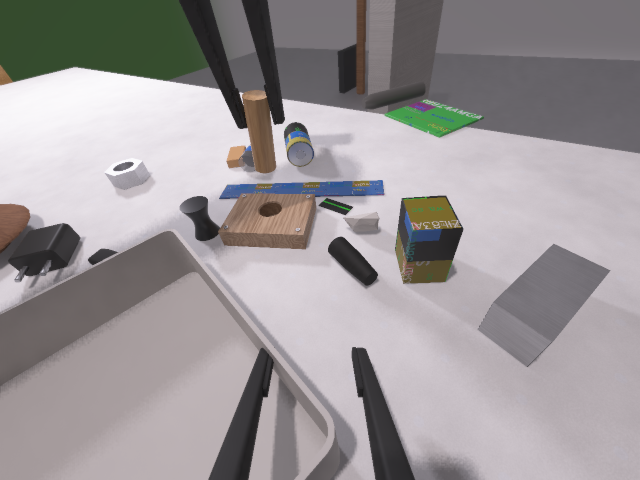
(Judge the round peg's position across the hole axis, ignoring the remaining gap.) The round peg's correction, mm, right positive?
-5.1 mm

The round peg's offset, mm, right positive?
5.1 mm

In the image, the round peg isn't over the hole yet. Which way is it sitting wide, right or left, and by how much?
Right, 5.1 mm

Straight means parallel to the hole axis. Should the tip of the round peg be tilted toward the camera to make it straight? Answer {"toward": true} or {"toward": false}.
{"toward": true}

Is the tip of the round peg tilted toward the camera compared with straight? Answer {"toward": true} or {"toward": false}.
{"toward": false}

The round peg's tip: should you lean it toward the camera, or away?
toward

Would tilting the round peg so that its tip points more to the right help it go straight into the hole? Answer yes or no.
yes

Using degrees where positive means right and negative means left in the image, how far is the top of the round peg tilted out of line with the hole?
5°

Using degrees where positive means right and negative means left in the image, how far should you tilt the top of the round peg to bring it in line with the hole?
-5°
